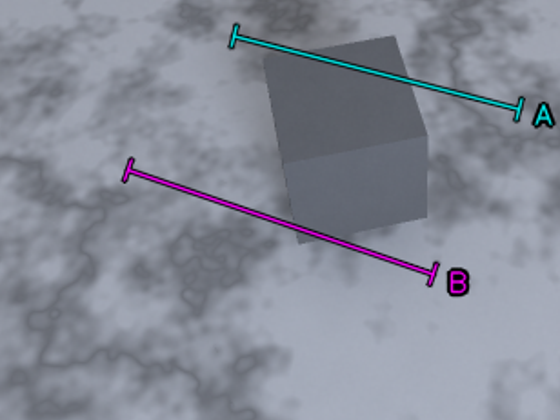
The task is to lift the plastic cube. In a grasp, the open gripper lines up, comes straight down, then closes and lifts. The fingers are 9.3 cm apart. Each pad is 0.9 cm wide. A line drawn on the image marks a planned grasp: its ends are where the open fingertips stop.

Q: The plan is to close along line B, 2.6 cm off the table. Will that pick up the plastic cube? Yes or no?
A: No
